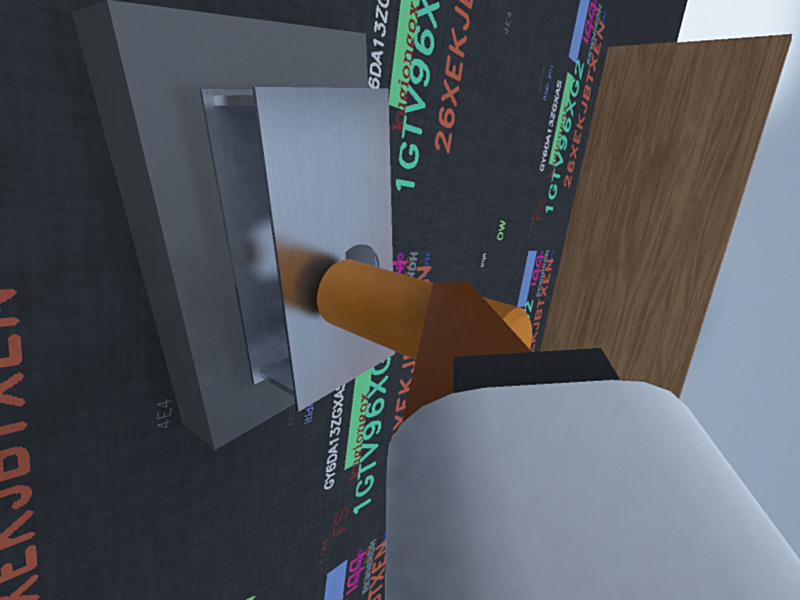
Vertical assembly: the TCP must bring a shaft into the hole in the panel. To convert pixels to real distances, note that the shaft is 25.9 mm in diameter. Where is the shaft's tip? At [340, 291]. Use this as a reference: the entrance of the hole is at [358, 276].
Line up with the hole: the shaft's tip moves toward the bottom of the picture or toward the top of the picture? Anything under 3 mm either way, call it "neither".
Up
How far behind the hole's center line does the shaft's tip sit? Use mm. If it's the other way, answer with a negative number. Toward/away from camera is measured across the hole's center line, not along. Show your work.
Tip at [340, 291], hole at [358, 276]
Gap along the axis ≈ 4.4 mm
Pushed straight in, it lands at [332, 288]
Its miss has a component of 20.5 px toward the viewer
Scale that way ≈ 1.76 px/mm
Offset = 20.5 / 1.76 = 11.6 mm
Answer: -11.6
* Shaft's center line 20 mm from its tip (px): [378, 304]
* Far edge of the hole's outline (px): [377, 282]
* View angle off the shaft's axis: 45°
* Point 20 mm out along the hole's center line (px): [395, 287]
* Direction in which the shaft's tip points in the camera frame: [-0.76, -0.27, 0.59]
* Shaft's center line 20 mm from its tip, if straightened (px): [378, 304]
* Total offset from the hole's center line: 14.1 mm
